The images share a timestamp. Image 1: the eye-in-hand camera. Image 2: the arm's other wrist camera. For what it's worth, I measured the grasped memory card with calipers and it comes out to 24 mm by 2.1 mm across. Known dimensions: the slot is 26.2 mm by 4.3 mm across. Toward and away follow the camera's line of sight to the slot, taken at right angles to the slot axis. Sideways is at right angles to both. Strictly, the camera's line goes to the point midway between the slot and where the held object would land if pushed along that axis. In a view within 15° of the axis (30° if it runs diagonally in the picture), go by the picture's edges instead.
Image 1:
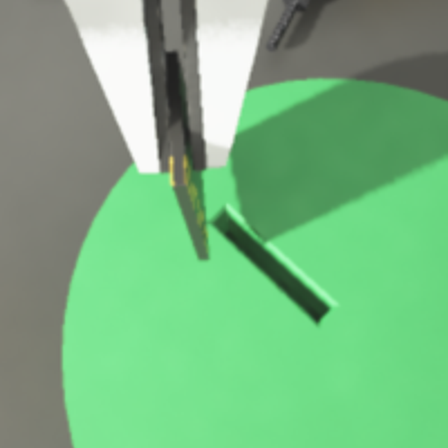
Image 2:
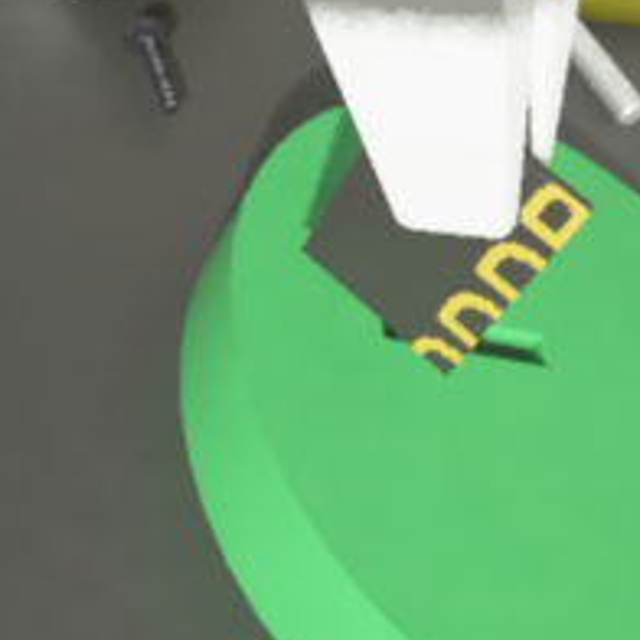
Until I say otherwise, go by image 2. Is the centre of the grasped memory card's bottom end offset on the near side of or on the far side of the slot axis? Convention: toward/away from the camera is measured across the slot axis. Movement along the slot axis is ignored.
near side
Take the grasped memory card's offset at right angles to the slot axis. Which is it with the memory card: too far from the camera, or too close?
Too close to the camera, 12 mm.
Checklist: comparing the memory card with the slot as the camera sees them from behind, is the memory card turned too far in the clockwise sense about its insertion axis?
Yes
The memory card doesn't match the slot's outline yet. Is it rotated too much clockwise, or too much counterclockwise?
It's rotated too much clockwise.
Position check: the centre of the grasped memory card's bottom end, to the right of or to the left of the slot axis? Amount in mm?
left, 12 mm
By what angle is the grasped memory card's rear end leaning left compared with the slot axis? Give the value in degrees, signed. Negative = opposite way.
2
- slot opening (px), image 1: (269, 261)
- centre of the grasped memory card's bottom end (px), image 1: (199, 200)
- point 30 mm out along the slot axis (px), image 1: (275, 199)
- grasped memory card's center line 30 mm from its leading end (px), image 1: (176, 119)
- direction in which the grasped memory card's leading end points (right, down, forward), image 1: [0.17, 0.56, 0.81]
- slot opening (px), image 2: (468, 336)
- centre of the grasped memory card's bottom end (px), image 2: (375, 308)
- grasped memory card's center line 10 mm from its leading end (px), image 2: (410, 261)
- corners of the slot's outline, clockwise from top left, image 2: (382, 307), (541, 338), (548, 364), (386, 335)
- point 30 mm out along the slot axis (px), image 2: (598, 197)
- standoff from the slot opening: 4 mm
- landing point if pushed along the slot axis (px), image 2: (361, 326)
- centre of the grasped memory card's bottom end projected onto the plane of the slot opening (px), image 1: (201, 207)
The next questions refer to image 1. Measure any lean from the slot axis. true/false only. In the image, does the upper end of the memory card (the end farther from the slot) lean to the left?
true
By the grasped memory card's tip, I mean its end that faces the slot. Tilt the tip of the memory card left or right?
Left
